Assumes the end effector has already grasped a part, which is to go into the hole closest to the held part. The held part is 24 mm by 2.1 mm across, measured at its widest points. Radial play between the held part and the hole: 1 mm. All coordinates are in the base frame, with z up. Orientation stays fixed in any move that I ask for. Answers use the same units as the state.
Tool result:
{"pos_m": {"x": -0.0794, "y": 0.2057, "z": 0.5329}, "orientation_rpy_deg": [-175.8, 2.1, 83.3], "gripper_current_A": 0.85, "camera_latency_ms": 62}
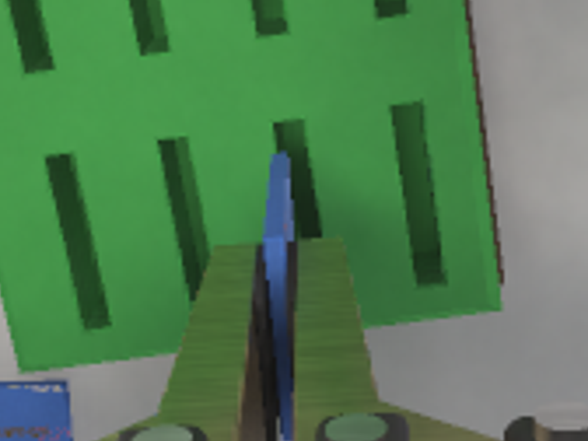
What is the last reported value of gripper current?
0.85 A
